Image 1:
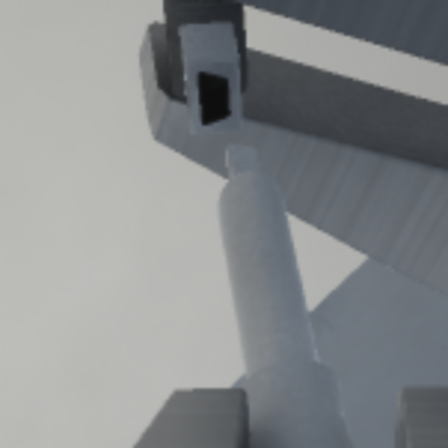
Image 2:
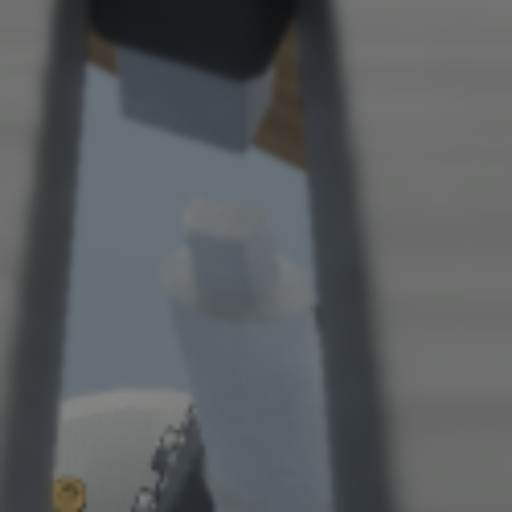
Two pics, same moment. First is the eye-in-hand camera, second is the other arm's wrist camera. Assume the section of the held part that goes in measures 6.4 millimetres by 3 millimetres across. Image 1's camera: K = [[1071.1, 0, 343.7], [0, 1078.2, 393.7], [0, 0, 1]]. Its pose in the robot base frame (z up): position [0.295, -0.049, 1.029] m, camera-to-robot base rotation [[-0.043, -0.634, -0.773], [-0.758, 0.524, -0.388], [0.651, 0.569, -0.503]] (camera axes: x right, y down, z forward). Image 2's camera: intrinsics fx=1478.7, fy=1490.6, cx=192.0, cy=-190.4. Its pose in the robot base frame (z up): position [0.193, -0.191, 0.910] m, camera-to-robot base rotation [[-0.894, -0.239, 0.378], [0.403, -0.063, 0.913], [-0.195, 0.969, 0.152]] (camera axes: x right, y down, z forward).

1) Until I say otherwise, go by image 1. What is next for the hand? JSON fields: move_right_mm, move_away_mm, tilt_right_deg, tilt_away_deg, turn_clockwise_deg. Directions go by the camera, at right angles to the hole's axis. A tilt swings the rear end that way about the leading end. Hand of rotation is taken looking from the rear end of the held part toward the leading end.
{"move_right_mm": -1.8, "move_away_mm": -2.6, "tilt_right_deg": -1, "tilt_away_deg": -10, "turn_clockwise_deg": 1}
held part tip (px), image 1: [241, 163]
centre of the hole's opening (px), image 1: [214, 98]
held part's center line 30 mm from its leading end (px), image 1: [290, 410]
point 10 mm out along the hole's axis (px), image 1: [222, 154]
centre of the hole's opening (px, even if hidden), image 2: [197, 108]
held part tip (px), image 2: [220, 219]
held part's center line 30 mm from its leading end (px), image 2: [277, 478]
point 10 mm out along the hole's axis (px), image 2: [198, 201]
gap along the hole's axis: 8.5 mm
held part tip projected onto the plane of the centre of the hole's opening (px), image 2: [220, 140]
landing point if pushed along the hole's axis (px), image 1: [234, 117]
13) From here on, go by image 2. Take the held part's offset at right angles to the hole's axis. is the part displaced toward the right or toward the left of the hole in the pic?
toward the right
